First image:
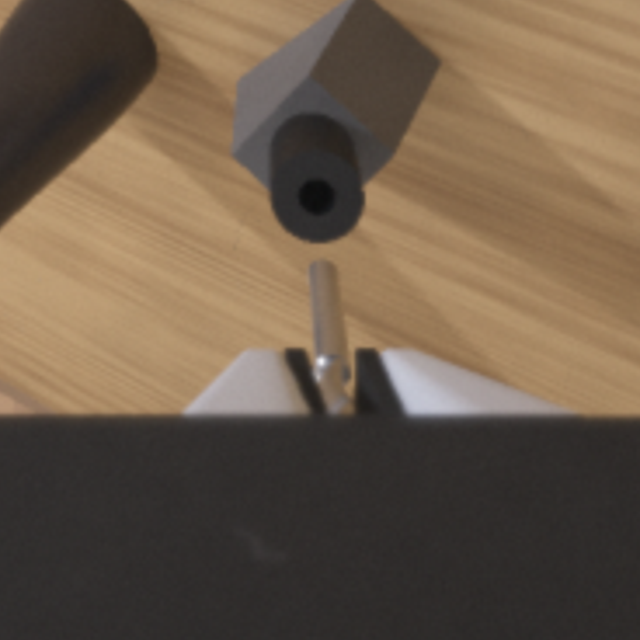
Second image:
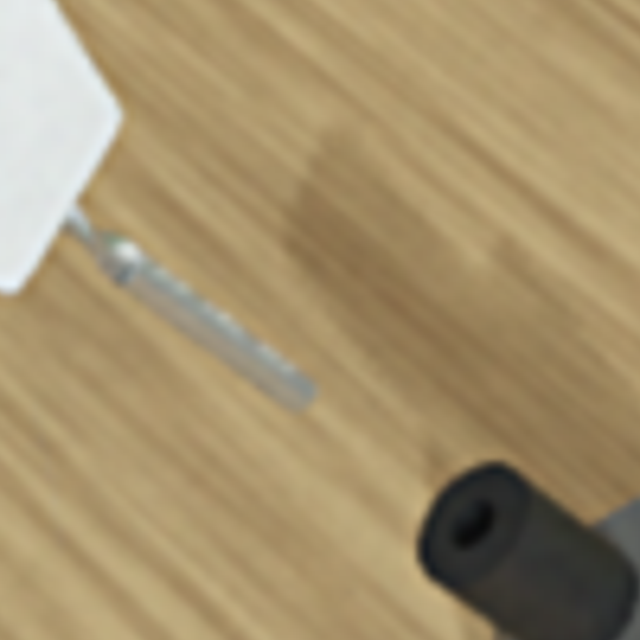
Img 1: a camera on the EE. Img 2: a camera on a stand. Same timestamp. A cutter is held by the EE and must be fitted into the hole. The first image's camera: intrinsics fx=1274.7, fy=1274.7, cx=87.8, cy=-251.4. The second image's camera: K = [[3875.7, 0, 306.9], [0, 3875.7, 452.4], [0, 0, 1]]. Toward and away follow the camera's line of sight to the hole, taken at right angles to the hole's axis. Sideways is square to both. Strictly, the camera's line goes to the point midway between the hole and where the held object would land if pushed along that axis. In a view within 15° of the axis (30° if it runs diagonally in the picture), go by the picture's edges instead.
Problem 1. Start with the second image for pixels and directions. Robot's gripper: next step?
It's lined up and straight, so push it straight in.
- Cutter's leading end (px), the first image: (323, 273)
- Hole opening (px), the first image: (317, 197)
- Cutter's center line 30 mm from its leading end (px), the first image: (337, 409)
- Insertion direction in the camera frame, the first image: [0.14, -0.02, 0.99]
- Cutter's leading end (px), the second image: (304, 397)
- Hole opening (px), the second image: (472, 524)
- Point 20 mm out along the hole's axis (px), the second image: (332, 419)
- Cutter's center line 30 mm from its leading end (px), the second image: (69, 223)
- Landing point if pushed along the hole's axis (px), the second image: (474, 525)
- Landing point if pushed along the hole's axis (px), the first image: (315, 196)
